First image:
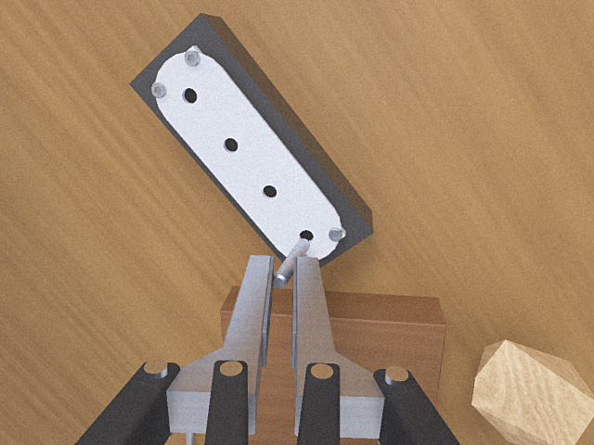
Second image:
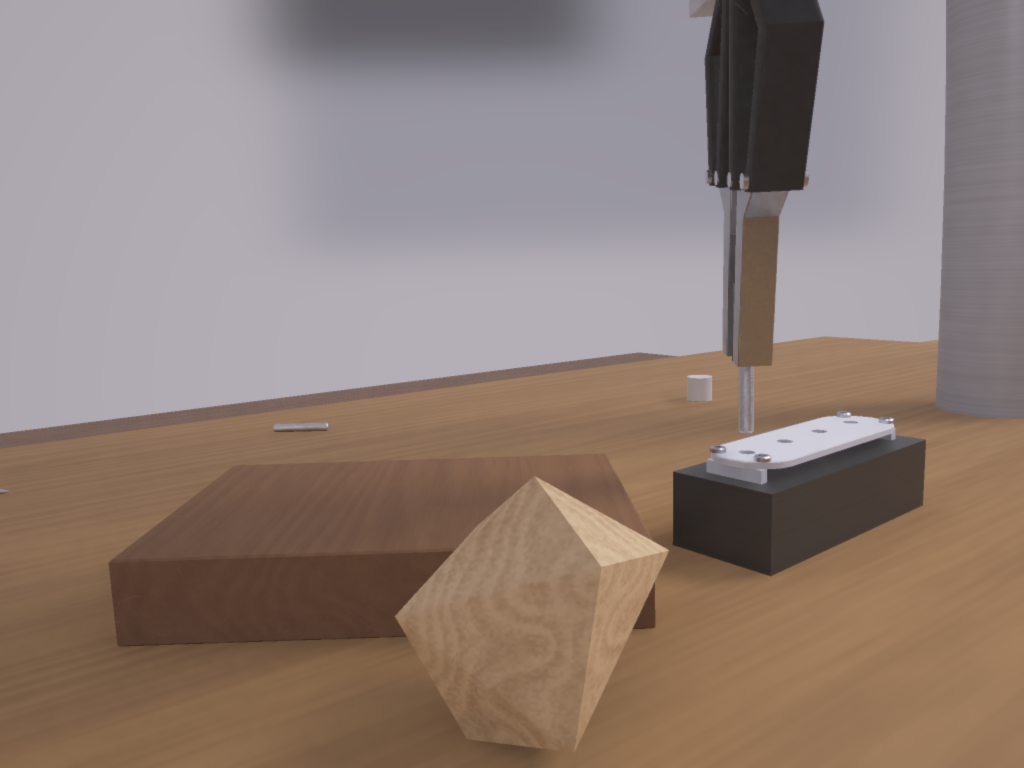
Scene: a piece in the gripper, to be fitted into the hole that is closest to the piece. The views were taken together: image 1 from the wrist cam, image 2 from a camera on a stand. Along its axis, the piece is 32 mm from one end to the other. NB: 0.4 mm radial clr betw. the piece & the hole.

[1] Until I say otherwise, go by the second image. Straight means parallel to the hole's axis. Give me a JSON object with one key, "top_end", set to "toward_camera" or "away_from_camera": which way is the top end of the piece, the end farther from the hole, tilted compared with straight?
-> {"top_end": "away_from_camera"}

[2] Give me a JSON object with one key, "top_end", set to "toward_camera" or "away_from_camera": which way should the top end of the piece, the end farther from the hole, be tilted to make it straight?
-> {"top_end": "toward_camera"}

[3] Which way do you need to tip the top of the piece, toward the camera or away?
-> toward
